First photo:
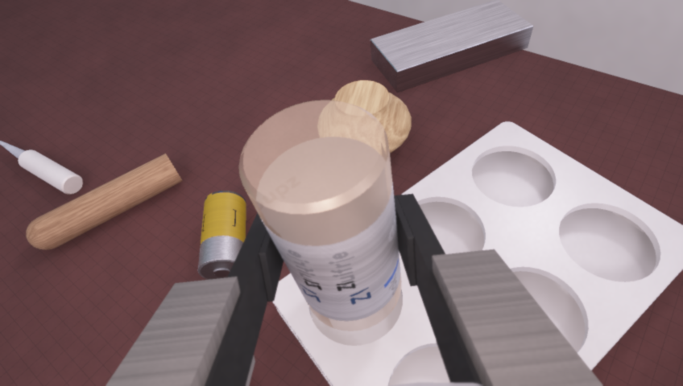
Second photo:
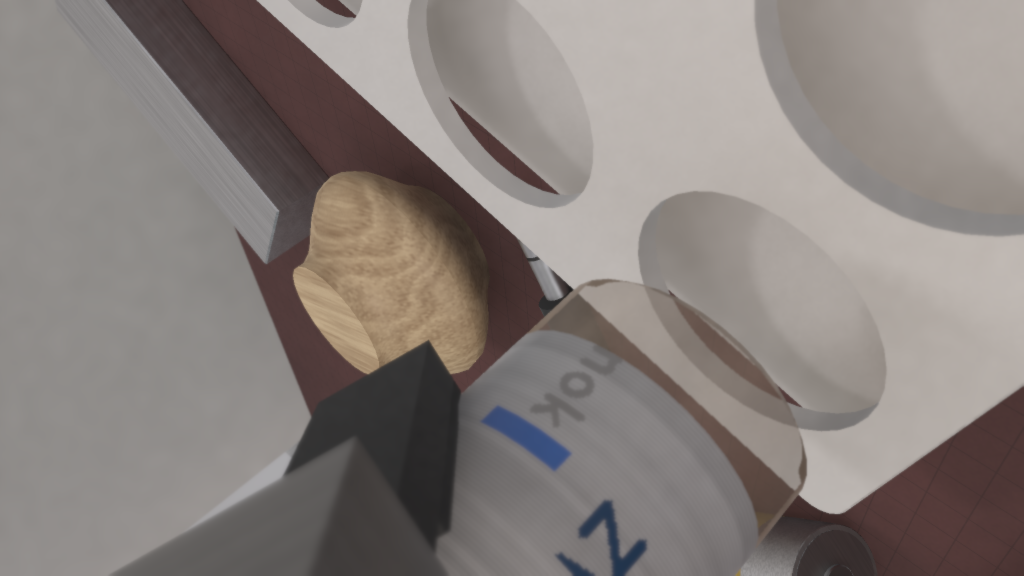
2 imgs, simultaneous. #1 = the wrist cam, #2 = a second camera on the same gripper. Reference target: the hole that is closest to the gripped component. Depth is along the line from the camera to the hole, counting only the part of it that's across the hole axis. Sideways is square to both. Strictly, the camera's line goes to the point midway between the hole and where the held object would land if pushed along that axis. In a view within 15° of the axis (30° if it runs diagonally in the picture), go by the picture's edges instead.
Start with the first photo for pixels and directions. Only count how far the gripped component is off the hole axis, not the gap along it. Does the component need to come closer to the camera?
No.
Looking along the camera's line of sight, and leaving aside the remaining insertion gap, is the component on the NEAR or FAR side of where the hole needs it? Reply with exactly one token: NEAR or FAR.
NEAR
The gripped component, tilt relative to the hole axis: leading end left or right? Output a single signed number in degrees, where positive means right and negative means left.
3
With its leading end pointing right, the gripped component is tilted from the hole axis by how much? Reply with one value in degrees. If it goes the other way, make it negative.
3
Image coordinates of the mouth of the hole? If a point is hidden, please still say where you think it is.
(355, 297)
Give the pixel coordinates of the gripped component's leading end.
(353, 284)
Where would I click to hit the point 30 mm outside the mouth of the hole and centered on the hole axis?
(349, 270)
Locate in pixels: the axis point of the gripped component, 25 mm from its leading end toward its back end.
(345, 259)
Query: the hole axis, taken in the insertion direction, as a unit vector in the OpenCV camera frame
[0.09, 0.62, 0.78]
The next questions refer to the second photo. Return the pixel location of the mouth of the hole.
(750, 316)
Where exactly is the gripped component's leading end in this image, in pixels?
(682, 388)
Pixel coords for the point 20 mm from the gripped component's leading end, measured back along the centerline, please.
(600, 477)
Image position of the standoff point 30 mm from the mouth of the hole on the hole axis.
(634, 428)
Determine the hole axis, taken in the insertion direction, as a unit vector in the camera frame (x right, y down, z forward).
[0.70, -0.56, 0.43]
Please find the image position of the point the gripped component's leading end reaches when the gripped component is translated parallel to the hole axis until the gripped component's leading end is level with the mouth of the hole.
(760, 313)
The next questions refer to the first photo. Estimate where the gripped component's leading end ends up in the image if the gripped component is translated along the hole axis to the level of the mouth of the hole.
(356, 302)
